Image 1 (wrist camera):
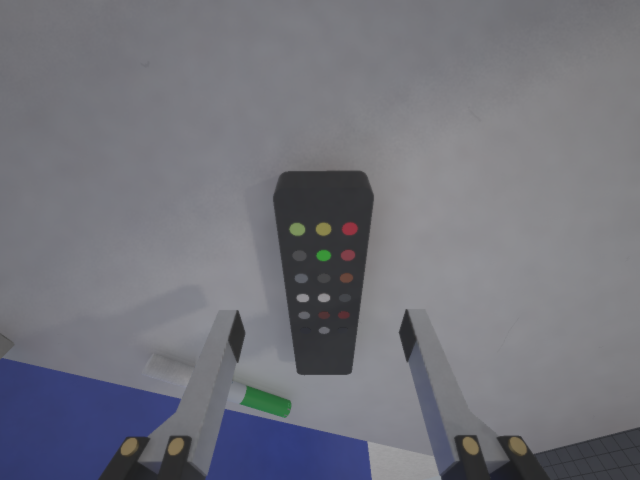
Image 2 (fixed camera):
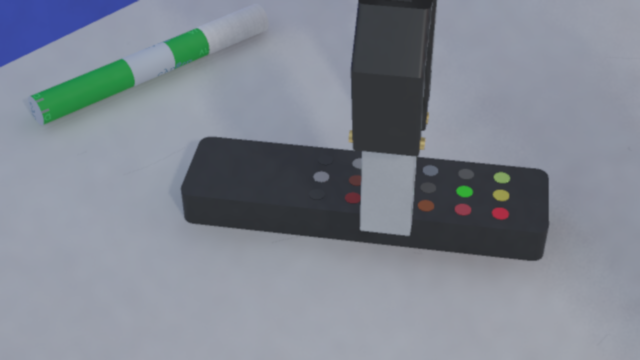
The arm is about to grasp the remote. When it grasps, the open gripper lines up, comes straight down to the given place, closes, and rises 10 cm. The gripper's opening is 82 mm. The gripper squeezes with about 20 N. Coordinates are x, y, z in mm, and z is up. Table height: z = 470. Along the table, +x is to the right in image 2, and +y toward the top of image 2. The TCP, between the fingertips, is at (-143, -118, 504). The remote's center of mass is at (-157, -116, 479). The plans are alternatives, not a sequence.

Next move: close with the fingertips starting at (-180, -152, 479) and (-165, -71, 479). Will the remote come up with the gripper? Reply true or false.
true

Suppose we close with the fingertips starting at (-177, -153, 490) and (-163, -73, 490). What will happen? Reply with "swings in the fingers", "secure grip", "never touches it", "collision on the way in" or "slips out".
never touches it

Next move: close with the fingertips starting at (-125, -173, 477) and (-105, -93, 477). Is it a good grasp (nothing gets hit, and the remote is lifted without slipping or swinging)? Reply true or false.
true

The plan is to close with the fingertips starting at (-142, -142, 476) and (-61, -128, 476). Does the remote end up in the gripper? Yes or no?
No

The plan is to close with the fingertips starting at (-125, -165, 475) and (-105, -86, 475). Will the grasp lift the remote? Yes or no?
Yes

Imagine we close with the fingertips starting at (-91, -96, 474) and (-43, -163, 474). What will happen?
A finger catches its edge, and pushes it aside.

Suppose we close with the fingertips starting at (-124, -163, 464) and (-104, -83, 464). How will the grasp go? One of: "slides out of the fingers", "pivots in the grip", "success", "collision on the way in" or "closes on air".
collision on the way in

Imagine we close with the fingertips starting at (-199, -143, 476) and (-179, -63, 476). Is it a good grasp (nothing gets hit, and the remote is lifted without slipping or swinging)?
Yes.

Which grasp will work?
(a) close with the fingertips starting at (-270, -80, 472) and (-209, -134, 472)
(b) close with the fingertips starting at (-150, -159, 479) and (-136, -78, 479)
(b)

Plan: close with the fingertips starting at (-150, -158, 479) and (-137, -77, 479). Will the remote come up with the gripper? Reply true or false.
true
